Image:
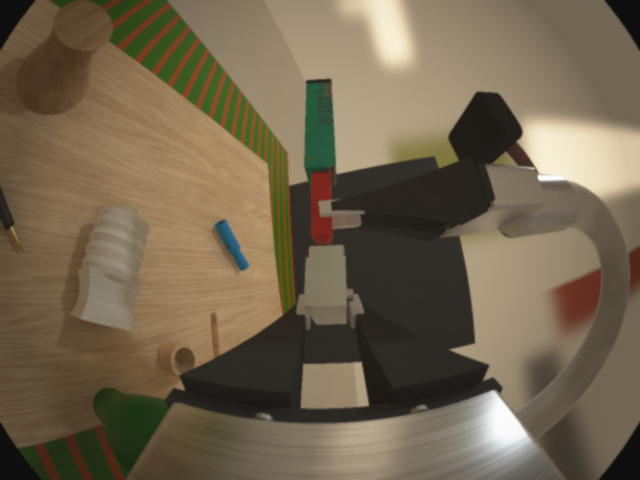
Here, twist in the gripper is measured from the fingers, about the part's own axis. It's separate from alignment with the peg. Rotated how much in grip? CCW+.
+6°
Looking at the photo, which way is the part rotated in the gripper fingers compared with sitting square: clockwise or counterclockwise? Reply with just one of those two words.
counterclockwise
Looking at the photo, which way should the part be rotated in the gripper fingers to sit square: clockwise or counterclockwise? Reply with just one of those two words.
clockwise
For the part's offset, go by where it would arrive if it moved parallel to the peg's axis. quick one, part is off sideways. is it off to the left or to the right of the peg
to the right
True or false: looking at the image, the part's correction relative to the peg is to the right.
False
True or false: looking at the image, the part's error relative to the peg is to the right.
True
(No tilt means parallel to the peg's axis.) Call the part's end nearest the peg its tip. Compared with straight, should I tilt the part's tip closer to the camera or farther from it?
Closer to the camera.
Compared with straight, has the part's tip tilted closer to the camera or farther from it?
Farther from the camera.
